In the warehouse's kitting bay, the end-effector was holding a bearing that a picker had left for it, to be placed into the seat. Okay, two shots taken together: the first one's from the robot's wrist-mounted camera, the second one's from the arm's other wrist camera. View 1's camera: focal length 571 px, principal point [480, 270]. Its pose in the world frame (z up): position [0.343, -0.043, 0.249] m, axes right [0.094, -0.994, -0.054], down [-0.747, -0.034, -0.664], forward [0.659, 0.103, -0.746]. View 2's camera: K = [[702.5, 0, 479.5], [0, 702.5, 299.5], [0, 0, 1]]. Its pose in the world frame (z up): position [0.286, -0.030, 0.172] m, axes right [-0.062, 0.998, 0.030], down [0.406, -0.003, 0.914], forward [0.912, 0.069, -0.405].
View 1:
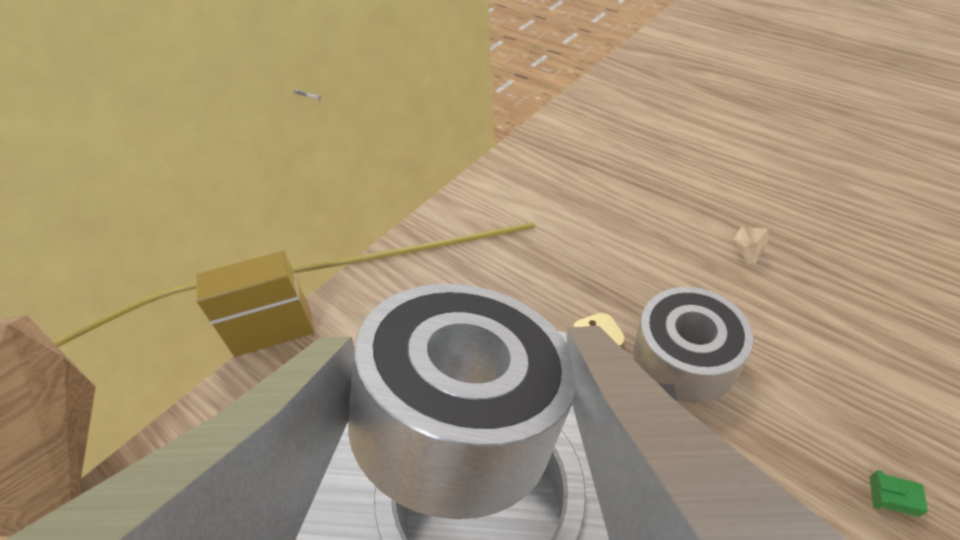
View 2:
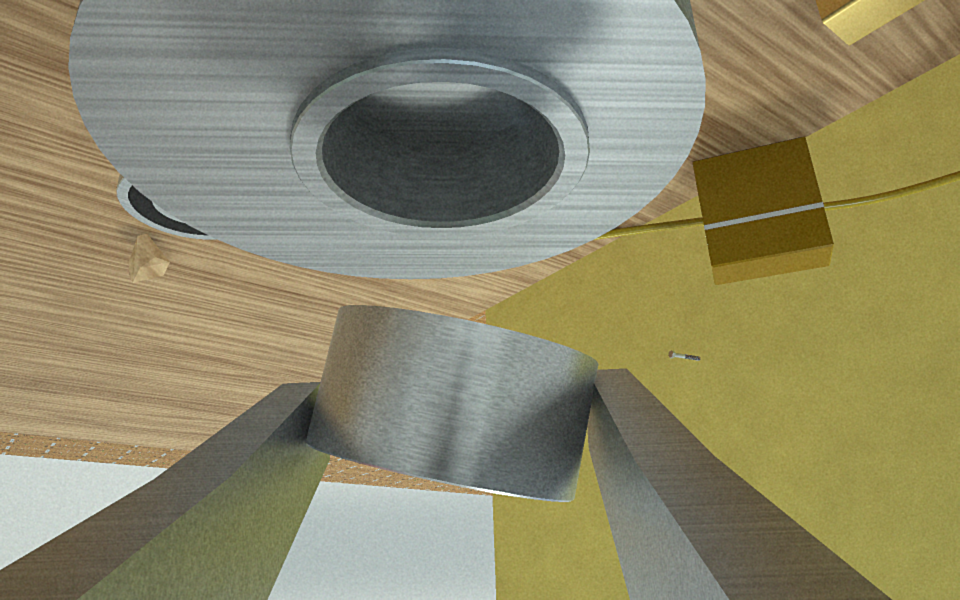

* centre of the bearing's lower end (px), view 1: [451, 424]
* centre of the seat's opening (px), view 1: [479, 485]
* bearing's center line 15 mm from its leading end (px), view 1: [462, 379]
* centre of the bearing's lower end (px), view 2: [468, 339]
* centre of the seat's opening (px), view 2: [441, 166]
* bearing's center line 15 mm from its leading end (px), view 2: [450, 422]
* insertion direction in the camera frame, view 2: [-0.03, -0.91, 0.41]
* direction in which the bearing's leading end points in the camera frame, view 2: [0.20, -0.96, 0.17]
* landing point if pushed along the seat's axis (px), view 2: [463, 165]
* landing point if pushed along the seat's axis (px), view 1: [463, 485]

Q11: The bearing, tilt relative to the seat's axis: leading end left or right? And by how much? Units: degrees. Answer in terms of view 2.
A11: 13° right

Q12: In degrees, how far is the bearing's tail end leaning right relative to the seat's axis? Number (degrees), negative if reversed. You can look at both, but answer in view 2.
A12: -13

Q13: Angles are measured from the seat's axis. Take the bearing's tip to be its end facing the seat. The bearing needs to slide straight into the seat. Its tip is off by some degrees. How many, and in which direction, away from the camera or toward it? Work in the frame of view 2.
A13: 14 degrees, toward the camera.

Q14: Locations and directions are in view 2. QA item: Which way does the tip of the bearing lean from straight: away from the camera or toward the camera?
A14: The tip leans 14° toward the camera.

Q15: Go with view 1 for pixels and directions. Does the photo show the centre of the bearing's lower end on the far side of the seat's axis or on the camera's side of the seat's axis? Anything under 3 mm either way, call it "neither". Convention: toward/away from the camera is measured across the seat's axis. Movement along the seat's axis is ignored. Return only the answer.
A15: neither

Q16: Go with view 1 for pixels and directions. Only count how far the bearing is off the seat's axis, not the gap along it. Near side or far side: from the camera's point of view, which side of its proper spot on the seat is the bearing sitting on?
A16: Far side
